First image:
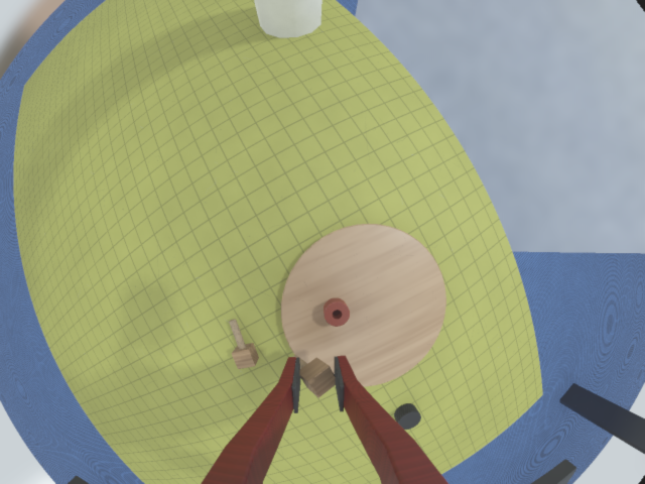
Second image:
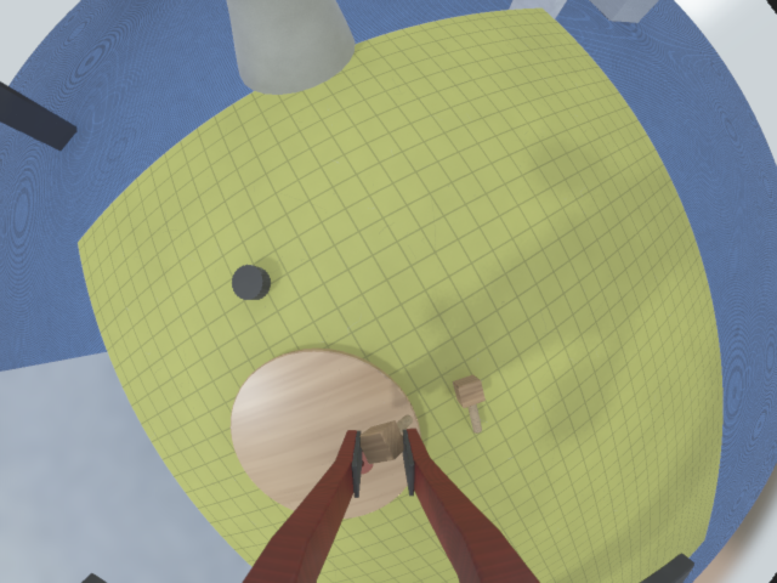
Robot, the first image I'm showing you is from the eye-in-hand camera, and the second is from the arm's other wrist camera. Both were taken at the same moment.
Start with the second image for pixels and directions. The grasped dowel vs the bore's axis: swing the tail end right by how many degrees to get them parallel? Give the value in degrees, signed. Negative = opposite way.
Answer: 29
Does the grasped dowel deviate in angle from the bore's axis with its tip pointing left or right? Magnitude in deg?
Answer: Right, 29°
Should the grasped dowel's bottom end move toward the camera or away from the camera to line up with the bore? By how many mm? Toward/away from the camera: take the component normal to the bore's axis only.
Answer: Away, 28.0 mm
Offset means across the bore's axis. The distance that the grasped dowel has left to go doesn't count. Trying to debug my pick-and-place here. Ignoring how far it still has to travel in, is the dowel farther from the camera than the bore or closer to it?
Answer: Closer
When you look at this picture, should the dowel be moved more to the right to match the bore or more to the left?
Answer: left
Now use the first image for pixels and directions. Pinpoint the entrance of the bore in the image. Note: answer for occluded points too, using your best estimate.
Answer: (337, 314)
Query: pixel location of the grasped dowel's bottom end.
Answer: (294, 359)
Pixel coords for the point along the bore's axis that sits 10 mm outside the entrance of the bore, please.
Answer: (338, 319)
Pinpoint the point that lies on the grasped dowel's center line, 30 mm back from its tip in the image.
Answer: (319, 378)
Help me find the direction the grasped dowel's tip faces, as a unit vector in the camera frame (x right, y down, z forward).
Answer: [-0.50, 0.04, 0.86]
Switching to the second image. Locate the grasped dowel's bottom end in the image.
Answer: (408, 419)
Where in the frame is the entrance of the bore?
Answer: (358, 463)
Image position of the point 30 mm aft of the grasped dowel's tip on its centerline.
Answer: (380, 444)
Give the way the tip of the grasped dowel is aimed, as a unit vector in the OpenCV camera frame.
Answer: [0.47, -0.01, 0.88]
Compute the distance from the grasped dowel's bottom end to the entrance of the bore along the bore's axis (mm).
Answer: 3.2 mm
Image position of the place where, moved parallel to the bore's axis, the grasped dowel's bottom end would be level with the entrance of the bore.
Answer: (407, 417)
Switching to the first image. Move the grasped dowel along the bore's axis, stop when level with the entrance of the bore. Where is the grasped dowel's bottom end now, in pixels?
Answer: (295, 357)
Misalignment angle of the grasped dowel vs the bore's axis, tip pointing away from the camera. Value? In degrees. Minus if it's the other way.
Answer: 1
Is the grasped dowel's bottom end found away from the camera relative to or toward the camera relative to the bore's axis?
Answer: Away
